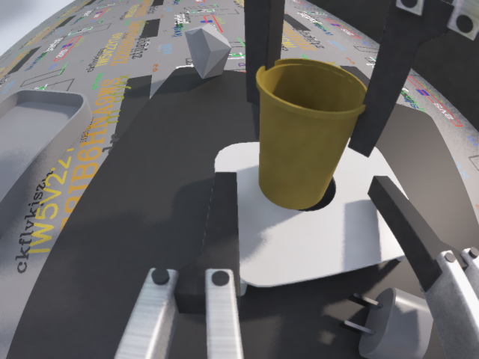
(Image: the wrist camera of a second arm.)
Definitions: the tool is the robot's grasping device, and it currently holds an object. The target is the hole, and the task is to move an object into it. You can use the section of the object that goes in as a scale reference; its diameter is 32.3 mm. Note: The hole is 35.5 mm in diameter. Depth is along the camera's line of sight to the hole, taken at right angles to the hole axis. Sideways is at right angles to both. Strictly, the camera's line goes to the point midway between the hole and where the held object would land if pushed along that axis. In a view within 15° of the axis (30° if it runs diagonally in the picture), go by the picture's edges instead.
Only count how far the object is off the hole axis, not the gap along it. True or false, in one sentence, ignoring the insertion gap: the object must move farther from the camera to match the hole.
True, it must move farther from the camera.

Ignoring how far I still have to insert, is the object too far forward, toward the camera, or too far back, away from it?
It's too far forward.

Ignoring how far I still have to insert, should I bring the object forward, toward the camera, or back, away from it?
I should bring it back.

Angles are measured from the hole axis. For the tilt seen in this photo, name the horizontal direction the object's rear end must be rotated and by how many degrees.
Right, 2°

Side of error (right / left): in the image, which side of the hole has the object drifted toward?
Left

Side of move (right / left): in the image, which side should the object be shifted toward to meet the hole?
Right

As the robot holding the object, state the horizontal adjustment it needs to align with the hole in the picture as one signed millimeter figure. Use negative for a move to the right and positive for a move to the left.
-4.1 mm
